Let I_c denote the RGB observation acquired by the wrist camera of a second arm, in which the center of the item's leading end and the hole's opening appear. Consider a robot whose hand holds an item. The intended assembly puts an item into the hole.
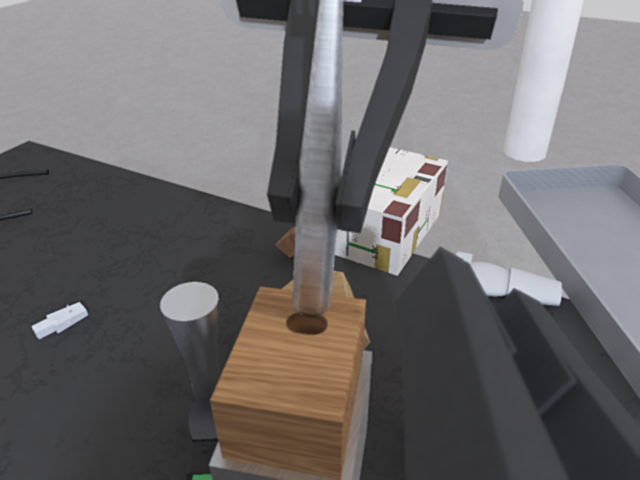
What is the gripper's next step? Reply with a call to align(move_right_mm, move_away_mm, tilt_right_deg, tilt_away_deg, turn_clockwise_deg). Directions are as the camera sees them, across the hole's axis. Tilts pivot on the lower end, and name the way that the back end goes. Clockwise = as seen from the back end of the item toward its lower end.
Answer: align(-1.8, -4.7, -4, -7, 1)
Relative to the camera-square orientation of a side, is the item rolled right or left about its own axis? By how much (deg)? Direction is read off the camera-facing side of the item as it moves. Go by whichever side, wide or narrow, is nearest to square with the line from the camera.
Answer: Left, 9 degrees
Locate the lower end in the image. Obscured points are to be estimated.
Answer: (310, 312)
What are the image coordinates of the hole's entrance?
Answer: (306, 323)
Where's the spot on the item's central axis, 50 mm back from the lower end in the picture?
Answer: (317, 204)
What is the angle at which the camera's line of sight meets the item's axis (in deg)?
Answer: 54 degrees
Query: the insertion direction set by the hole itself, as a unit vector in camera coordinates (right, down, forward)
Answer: [0.01, 0.81, 0.59]
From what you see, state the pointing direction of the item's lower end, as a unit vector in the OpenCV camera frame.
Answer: [-0.06, 0.88, 0.48]
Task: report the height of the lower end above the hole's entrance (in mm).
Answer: 2 mm
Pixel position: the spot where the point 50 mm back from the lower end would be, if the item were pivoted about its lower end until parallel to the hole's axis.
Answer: (307, 213)
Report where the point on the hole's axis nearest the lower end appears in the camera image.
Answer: (306, 320)
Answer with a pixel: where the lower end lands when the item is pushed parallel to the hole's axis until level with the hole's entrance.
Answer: (310, 315)
